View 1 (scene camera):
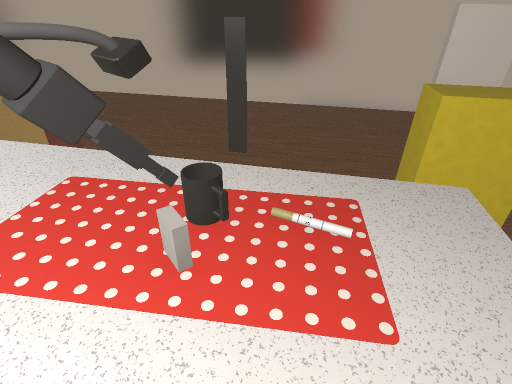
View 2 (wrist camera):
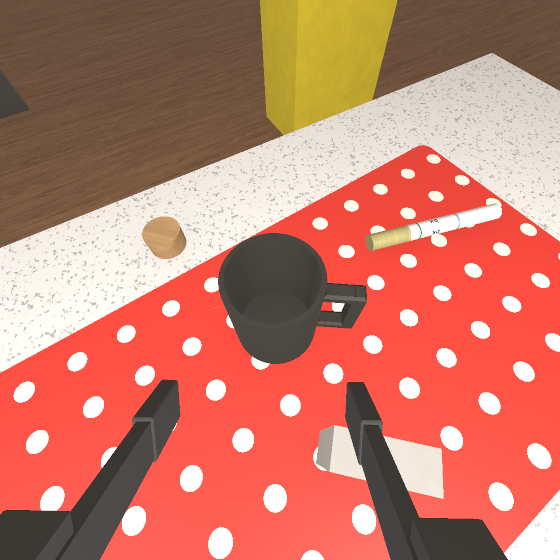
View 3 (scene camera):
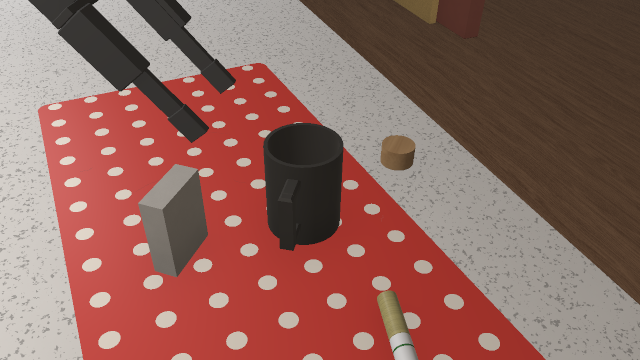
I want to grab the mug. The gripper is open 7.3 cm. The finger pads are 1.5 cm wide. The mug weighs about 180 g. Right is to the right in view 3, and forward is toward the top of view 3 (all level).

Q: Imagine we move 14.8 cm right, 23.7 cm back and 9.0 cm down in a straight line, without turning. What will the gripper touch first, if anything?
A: The mug
